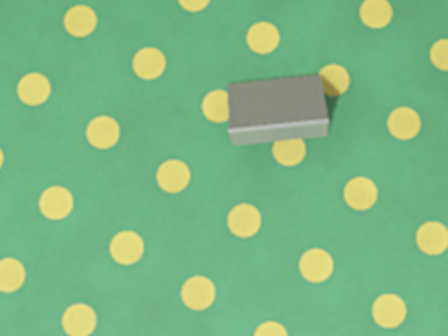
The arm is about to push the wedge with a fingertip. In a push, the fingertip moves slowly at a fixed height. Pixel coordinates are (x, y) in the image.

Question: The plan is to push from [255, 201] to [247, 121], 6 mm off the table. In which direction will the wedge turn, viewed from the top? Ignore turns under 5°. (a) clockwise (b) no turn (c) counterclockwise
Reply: a

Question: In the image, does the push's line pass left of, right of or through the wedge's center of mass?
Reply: Left of it

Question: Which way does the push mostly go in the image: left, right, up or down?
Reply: up
